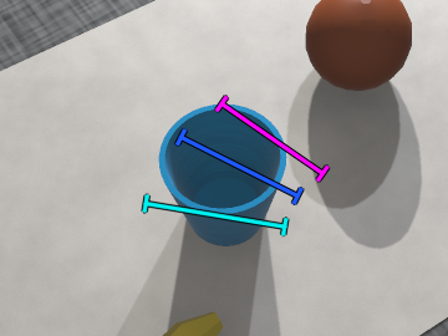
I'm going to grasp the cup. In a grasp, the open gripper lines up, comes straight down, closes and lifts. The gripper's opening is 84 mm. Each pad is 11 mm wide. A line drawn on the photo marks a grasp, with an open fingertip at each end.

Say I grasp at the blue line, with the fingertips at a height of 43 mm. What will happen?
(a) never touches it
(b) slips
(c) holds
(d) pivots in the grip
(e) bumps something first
c
